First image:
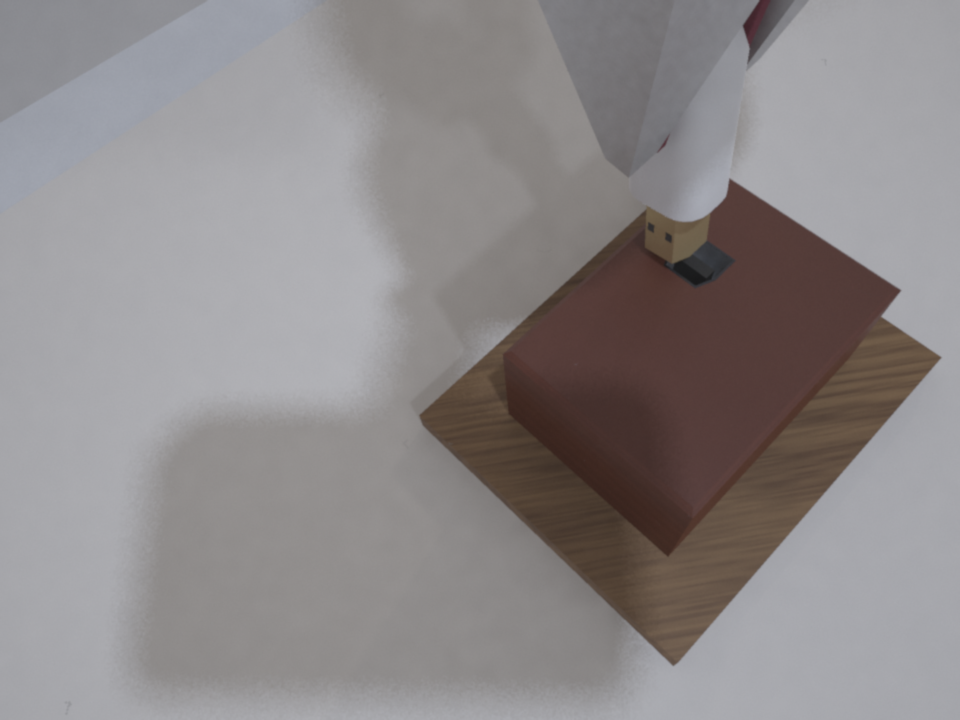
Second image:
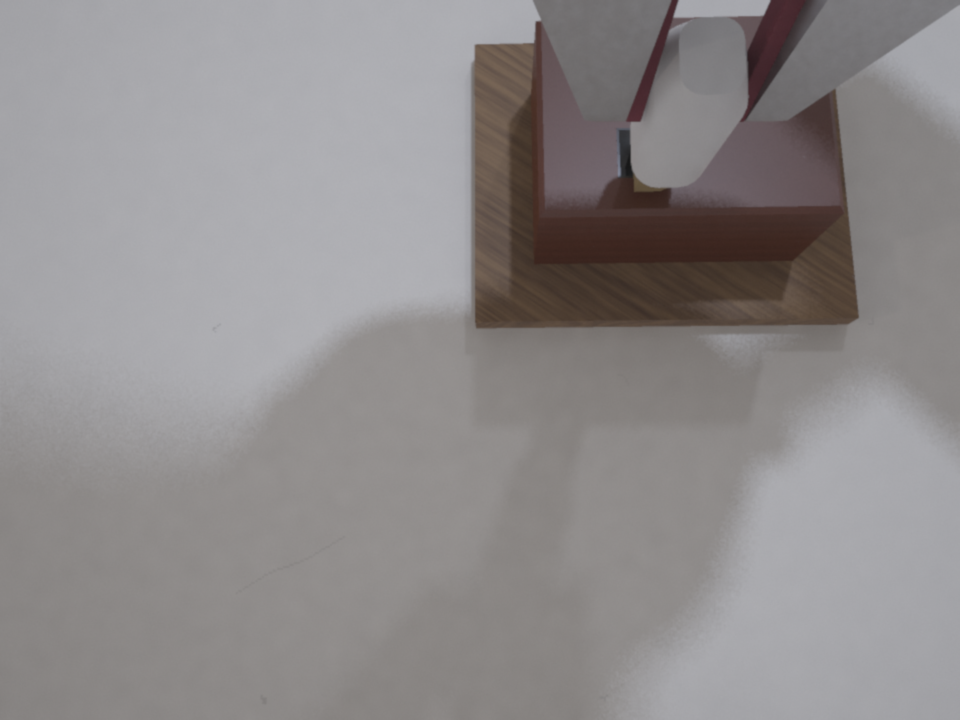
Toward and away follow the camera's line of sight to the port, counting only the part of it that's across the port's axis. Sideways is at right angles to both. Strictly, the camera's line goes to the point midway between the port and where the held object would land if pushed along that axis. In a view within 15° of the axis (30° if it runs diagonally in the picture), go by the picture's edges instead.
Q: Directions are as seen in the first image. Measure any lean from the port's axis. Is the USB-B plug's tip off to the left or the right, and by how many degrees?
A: The right, 6°
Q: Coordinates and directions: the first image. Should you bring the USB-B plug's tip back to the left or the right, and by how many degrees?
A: The left, 6°
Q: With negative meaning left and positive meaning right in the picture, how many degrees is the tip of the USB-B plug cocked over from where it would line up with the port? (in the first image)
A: 6°
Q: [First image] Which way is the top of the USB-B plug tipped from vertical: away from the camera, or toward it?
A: away
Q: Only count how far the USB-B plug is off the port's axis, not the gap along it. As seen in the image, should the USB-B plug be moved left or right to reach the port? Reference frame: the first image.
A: Right
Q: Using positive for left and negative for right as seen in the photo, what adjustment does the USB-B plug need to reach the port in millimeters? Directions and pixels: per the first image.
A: -4.5 mm
